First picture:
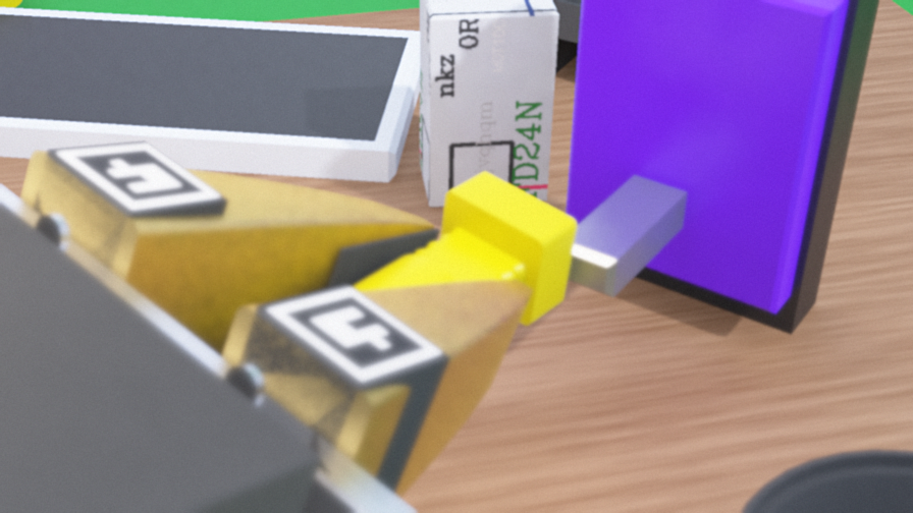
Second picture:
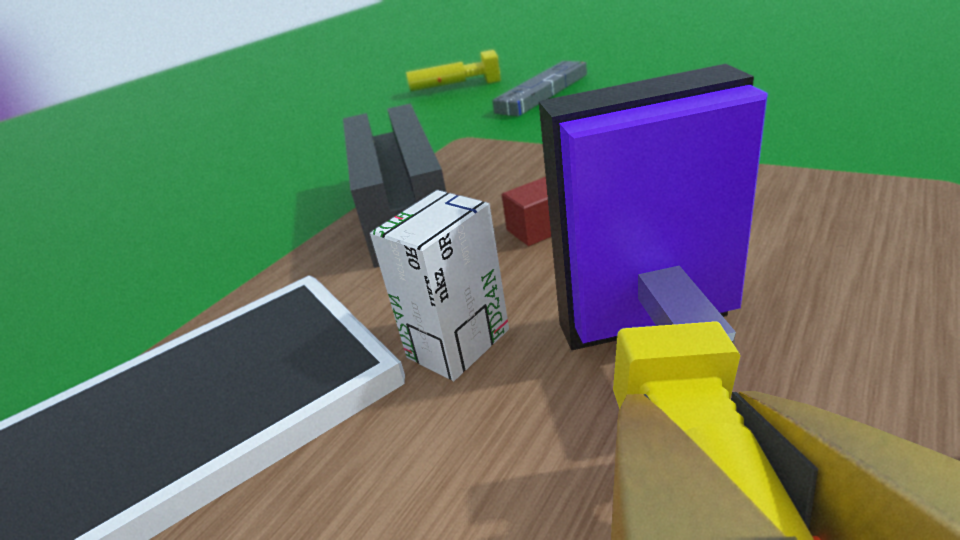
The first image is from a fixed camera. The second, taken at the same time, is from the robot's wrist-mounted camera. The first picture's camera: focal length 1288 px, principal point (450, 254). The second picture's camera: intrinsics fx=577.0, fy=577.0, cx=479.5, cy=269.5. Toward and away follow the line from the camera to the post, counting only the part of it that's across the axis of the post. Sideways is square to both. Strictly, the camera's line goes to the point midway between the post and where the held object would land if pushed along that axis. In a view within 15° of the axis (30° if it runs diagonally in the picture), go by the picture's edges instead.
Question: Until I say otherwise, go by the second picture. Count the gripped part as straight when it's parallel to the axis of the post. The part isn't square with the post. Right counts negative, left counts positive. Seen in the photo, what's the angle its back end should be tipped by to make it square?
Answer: -5°
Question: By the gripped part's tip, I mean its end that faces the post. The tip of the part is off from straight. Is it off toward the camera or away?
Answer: away
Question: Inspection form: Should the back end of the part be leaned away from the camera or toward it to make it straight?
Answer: The back end should be leaned 4° away from the camera.
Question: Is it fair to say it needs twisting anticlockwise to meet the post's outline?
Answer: Yes
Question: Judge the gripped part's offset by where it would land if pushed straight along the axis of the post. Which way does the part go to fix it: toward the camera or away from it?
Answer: Away from the camera, 8.3 mm.
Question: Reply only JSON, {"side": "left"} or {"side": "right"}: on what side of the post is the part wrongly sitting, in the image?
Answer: {"side": "left"}
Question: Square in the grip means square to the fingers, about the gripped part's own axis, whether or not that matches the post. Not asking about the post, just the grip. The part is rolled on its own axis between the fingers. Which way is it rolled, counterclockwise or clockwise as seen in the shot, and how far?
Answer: Counterclockwise, 4°
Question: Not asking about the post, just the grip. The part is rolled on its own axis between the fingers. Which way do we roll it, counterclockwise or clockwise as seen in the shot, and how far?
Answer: Clockwise, 4°
